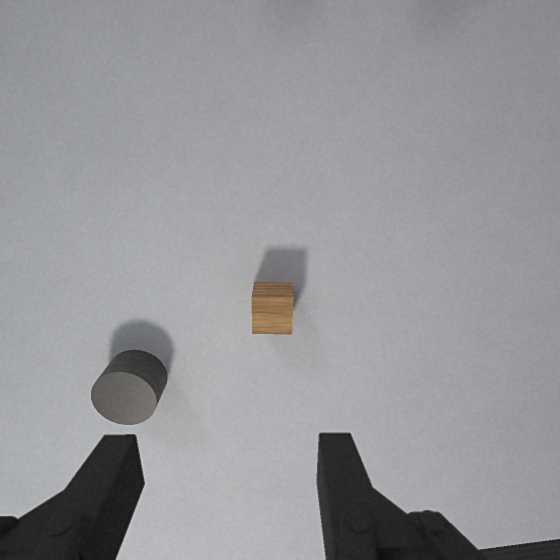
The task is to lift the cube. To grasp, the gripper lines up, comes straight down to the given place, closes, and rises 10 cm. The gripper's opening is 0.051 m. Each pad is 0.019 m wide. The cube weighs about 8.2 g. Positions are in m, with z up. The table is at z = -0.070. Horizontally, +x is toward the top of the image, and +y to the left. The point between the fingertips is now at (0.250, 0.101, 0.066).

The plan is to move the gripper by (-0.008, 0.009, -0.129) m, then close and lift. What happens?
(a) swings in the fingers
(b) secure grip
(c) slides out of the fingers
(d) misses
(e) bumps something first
e
